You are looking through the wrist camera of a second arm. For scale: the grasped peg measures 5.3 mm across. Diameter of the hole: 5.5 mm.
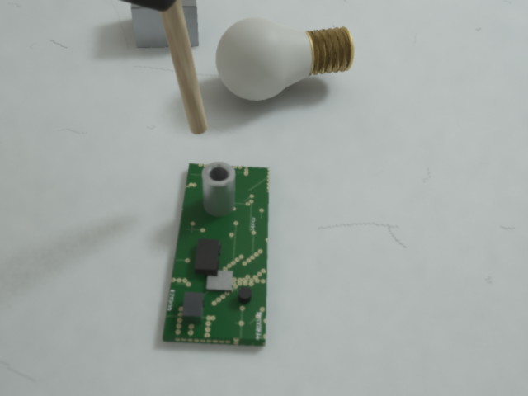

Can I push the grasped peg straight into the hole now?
Not yet. Swing the grasped peg's tail end 7° right and 3° away from the camera, pivoting on its tip. Shift the grasped peg 5.3 mm right and 10.8 mm toward the camera. Then slide it straight in.
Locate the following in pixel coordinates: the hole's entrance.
(218, 172)
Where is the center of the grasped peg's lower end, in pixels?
(198, 129)
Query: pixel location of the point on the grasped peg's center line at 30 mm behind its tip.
(179, 45)
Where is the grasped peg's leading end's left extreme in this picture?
(191, 129)
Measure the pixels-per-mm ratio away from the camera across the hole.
2.6
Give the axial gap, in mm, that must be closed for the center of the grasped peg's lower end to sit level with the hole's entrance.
7.3 mm
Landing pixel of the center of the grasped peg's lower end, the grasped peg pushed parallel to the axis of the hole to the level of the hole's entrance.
(199, 146)
